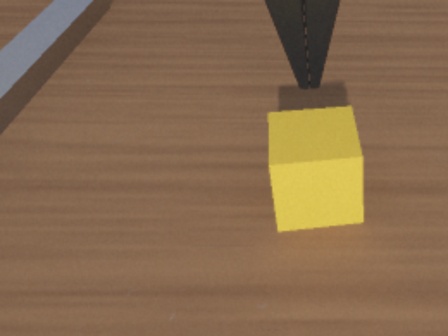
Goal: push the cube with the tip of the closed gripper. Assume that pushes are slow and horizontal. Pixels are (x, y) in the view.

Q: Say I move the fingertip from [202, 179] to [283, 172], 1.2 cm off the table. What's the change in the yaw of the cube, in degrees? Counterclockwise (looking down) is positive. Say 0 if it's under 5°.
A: 0
